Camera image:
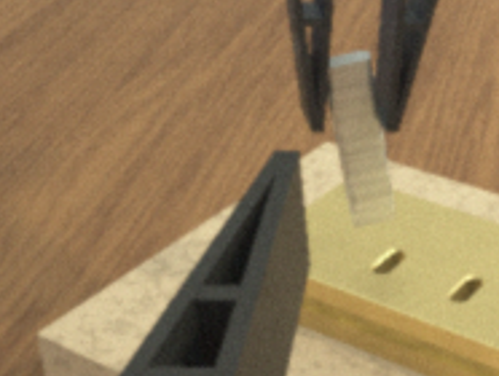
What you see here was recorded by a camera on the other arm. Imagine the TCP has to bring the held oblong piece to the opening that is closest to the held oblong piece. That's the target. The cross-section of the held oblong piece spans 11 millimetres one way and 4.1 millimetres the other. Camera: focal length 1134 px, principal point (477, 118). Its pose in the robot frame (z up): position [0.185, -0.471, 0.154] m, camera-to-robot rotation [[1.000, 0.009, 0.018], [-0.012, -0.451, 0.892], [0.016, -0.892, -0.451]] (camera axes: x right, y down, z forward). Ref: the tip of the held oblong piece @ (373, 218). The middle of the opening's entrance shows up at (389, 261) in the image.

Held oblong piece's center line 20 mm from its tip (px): (362, 153)
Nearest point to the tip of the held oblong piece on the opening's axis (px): (388, 223)
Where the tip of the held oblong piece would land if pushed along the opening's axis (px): (374, 256)
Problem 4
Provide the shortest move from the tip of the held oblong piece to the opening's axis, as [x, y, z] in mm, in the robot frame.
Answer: [3.8, -2.0, 0.0]
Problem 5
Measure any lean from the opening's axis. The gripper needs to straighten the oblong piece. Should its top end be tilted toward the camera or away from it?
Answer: away
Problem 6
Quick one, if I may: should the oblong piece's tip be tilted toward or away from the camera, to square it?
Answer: Toward
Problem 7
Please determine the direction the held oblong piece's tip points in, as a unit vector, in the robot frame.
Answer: [0.10, 0.16, -0.98]
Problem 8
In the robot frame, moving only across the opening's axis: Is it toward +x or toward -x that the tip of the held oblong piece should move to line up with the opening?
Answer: +x
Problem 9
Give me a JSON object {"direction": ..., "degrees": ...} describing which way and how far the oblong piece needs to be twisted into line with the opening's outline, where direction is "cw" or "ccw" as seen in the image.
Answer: {"direction": "ccw", "degrees": 44}
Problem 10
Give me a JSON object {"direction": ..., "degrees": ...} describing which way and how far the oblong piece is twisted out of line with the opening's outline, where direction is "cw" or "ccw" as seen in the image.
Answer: {"direction": "cw", "degrees": 44}
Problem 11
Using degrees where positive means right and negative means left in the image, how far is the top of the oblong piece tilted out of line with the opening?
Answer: -6°
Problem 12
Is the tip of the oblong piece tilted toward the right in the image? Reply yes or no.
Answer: yes
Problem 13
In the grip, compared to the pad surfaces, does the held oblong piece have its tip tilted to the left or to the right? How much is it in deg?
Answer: 15° right
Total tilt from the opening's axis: 11°
